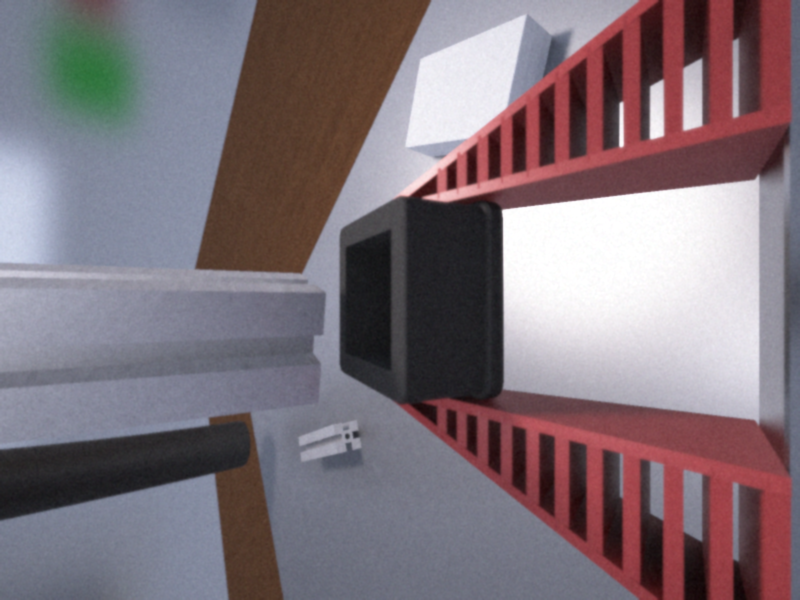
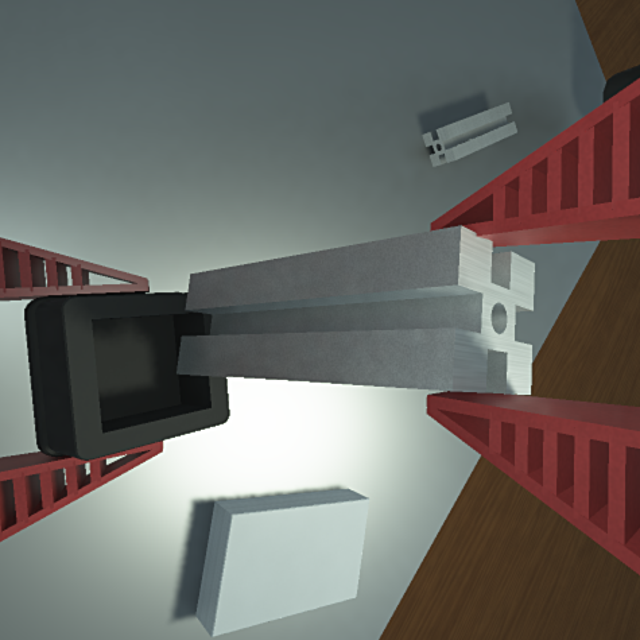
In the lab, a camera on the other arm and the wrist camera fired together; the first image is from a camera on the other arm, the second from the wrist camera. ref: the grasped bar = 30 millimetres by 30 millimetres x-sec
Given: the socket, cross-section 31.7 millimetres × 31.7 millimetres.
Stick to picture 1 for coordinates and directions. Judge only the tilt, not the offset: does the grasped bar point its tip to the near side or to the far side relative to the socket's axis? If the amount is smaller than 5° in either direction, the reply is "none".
none
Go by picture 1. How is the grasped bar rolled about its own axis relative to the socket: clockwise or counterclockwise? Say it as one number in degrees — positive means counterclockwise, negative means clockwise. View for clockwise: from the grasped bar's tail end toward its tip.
-12.8
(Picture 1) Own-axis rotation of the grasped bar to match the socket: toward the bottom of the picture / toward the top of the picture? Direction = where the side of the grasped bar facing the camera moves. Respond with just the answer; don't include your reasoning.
up
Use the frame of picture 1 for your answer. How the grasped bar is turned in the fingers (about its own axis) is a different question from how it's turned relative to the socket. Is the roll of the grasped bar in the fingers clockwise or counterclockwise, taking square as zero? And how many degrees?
7.6° clockwise
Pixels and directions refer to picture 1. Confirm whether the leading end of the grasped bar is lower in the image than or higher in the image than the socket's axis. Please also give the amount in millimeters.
9 mm lower
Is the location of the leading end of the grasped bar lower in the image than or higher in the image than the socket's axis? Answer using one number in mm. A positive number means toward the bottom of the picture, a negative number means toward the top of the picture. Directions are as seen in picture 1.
9
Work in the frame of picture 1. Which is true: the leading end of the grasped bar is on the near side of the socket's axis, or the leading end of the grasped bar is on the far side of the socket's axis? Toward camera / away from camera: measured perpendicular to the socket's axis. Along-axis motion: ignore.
far side
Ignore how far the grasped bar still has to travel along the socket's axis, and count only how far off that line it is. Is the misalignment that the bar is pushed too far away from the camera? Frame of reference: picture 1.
Yes
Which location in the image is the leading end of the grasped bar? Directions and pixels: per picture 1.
(308, 332)
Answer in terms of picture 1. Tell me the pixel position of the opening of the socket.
(365, 299)
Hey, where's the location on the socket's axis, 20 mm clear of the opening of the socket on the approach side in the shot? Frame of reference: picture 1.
(285, 299)
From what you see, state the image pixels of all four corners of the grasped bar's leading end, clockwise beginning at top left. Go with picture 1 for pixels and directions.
(299, 273), (326, 292), (318, 403), (294, 361)
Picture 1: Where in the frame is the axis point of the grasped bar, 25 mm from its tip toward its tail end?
(212, 335)
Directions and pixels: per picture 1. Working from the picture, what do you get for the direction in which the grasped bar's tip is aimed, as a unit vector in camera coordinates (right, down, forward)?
[0.88, 0.00, 0.47]
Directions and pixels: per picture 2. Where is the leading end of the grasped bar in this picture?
(230, 329)
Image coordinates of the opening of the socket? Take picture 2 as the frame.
(157, 367)
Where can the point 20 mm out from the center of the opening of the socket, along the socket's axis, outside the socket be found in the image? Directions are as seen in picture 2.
(191, 368)
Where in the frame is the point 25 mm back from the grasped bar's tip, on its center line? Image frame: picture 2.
(277, 327)
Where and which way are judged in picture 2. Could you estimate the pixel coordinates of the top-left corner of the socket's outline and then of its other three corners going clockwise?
(91, 319), (203, 311), (211, 407), (102, 433)
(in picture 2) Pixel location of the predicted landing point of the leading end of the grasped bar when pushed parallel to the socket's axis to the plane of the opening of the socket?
(212, 330)
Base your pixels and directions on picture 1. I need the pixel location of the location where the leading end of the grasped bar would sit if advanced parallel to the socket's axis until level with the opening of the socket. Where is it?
(342, 331)
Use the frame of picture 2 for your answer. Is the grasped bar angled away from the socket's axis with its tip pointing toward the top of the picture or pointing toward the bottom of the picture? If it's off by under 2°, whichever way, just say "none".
none
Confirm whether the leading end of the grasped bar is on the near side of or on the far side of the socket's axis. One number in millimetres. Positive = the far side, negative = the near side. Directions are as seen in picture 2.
17
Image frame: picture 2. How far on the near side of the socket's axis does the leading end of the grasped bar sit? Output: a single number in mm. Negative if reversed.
-17
